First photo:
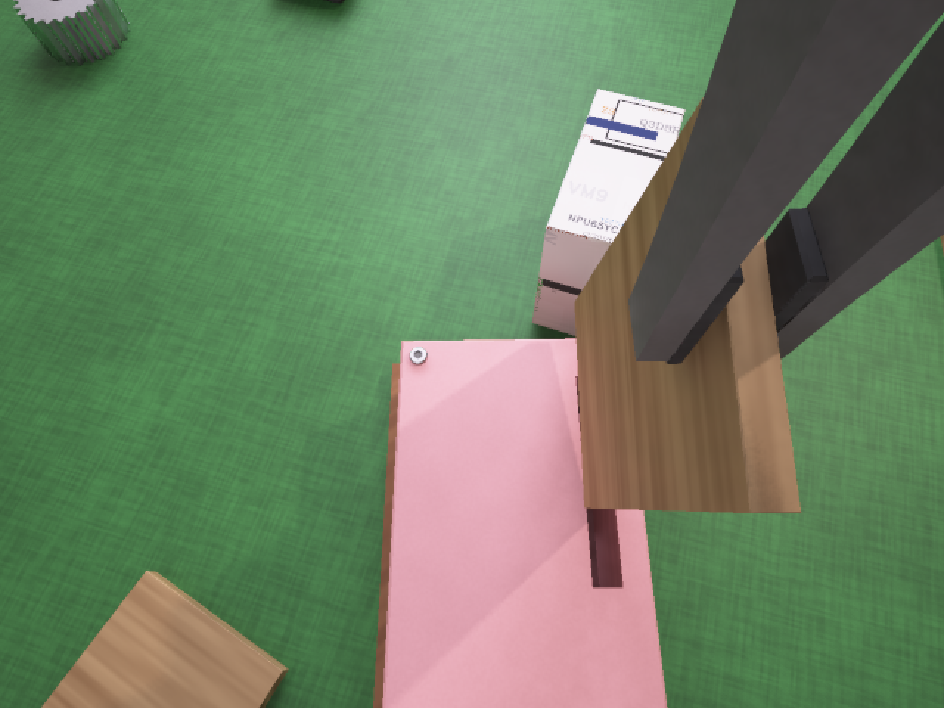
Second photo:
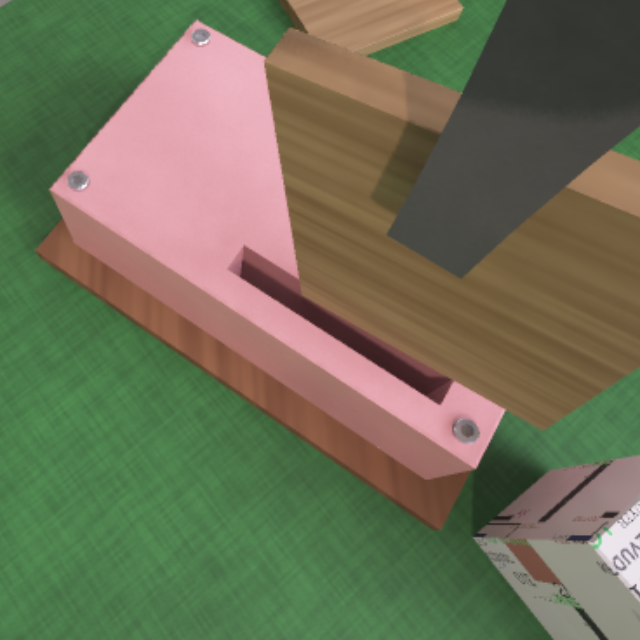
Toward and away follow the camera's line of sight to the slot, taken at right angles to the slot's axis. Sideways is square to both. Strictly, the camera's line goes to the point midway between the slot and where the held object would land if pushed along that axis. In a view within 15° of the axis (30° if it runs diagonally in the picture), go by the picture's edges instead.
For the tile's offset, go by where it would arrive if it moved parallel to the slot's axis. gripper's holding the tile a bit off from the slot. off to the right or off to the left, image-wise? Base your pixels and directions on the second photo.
to the right

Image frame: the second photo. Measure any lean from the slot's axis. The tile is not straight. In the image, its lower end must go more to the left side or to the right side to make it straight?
left

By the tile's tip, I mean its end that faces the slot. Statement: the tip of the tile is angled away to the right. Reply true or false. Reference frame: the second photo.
true

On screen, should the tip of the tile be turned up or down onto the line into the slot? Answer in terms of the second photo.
up

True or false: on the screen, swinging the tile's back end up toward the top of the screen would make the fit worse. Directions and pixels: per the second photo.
True

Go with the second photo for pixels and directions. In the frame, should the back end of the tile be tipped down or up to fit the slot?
down

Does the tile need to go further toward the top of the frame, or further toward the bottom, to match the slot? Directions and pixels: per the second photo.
Further toward the top

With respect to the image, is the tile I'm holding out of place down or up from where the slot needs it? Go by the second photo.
down

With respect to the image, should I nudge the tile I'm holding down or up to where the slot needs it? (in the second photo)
up
